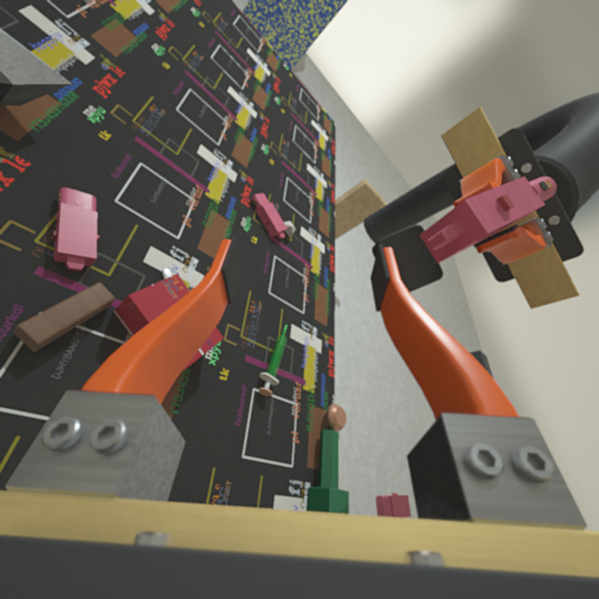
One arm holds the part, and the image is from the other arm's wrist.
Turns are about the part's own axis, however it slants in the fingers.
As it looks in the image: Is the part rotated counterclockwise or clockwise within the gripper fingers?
Counterclockwise
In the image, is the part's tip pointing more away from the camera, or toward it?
Toward
